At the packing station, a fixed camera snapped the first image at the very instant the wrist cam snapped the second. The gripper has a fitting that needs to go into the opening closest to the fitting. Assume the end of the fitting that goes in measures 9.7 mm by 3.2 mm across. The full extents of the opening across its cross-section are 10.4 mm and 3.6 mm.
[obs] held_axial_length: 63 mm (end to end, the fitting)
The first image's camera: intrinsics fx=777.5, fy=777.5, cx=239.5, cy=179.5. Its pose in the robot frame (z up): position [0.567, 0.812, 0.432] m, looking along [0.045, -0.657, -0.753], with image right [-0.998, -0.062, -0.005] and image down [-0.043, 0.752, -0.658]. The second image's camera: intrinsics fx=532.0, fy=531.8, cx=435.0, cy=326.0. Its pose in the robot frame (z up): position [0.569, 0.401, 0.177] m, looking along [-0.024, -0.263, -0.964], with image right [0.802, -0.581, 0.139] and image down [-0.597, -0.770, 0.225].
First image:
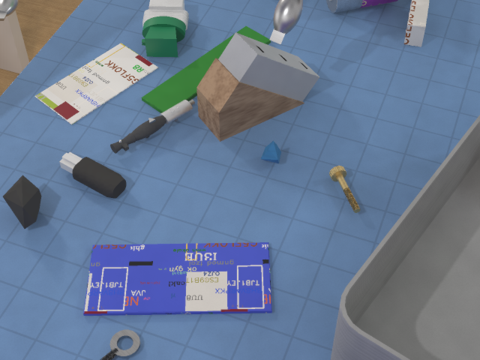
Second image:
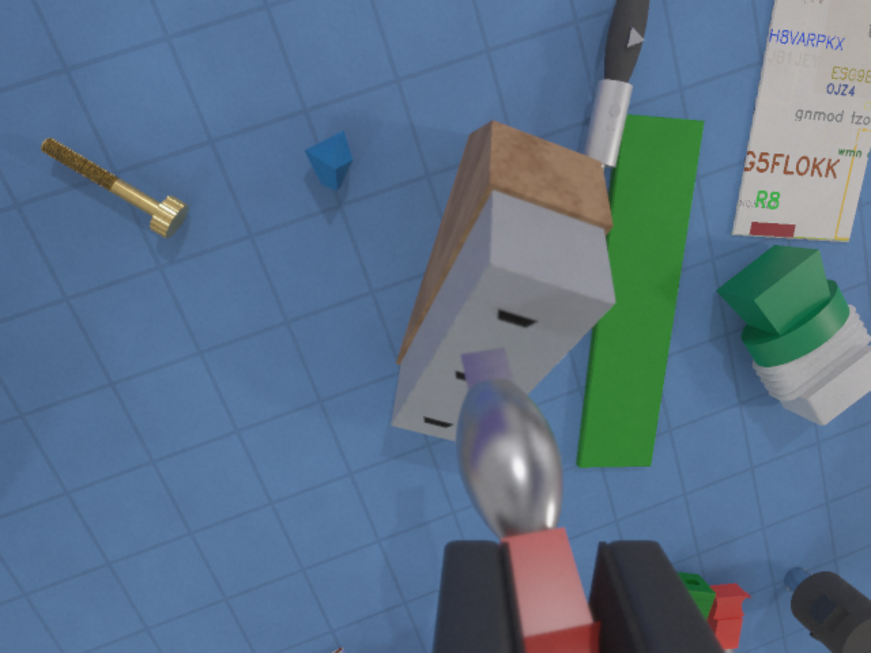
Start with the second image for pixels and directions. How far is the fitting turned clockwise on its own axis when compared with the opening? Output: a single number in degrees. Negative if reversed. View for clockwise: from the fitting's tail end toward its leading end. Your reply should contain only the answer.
-19.8

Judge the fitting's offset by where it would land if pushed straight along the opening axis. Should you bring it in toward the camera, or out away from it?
Out away from it

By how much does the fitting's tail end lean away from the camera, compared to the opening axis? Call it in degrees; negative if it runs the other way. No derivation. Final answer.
6.7
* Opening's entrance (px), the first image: (260, 49)
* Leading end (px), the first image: (275, 42)
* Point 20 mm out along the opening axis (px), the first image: (275, 26)
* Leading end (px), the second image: (481, 354)
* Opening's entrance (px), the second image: (515, 319)
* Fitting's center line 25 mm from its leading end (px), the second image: (510, 465)
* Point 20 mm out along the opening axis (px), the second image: (515, 393)
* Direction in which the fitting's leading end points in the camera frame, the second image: [-0.17, -0.82, 0.55]
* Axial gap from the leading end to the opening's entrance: 11.3 mm
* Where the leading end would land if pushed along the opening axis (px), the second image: (483, 314)
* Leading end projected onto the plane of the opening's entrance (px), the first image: (267, 55)

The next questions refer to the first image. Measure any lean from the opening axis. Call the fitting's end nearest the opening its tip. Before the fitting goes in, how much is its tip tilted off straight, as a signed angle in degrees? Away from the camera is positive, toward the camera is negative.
-10.7°
